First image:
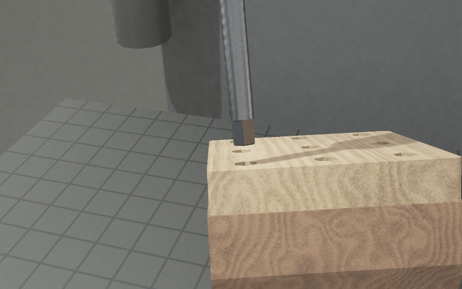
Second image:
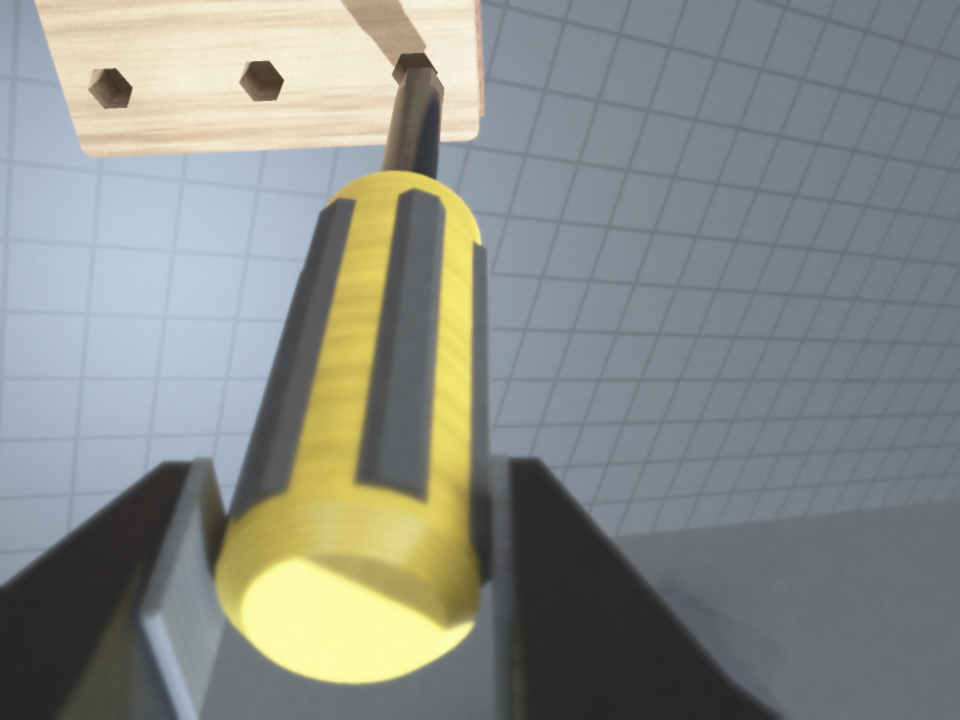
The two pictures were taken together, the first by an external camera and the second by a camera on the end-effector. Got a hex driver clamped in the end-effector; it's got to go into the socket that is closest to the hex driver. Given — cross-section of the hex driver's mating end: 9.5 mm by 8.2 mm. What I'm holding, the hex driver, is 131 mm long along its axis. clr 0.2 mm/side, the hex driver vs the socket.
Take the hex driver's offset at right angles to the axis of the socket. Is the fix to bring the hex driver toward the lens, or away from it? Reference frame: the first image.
Away from the lens, 1.9 mm.
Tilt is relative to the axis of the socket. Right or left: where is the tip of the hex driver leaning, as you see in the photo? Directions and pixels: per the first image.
right
